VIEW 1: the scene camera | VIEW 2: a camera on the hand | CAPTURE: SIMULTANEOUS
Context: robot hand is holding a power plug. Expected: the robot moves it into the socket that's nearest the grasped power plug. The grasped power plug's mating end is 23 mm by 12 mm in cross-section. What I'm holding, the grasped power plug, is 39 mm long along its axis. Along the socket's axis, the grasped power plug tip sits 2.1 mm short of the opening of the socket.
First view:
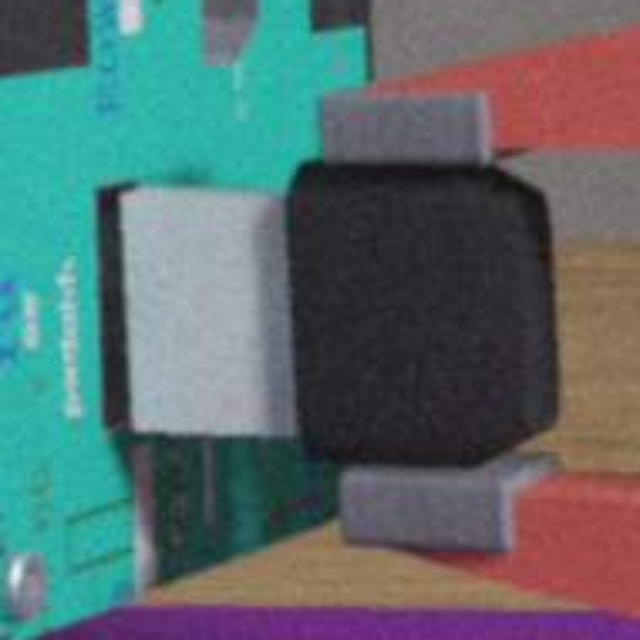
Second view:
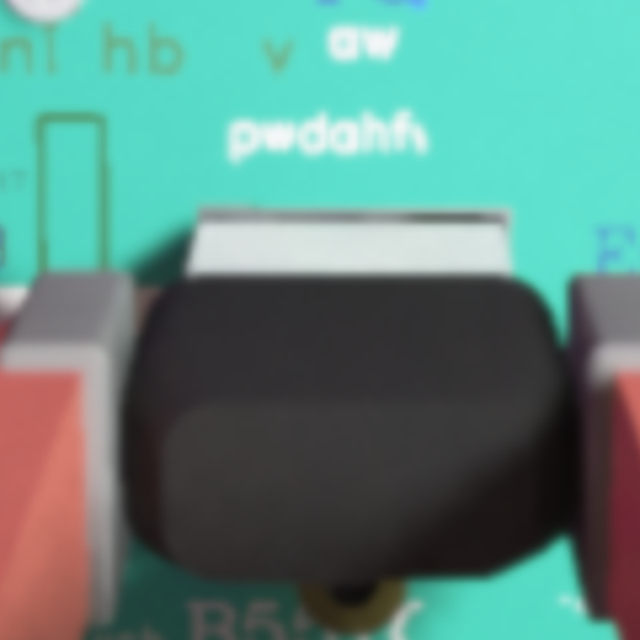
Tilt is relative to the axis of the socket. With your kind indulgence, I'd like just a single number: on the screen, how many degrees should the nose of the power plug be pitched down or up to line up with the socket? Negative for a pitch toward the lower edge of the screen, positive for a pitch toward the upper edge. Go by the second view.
-6°
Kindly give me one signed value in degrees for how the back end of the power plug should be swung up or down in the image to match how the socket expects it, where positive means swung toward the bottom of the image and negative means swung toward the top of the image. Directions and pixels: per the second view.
-6°
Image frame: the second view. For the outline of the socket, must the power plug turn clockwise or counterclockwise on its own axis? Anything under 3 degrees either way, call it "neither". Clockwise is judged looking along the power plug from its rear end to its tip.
neither
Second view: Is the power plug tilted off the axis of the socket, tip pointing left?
yes
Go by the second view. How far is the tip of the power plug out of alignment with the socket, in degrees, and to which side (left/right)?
2 degrees, left
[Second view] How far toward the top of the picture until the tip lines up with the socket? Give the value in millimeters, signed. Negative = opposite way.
0.0
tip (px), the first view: (148, 304)
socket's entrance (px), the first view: (129, 301)
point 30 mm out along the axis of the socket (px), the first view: (412, 320)
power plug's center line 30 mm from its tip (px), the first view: (445, 310)
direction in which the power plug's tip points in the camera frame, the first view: [-0.86, 0.06, 0.51]
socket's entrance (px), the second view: (353, 292)
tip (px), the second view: (350, 297)
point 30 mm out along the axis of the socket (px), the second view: (340, 382)
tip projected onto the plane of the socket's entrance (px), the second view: (351, 292)
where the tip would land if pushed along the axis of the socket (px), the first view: (130, 303)
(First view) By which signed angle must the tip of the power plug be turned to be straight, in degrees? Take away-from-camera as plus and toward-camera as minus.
+6°
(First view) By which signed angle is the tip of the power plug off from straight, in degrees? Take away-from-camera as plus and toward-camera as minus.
-6°
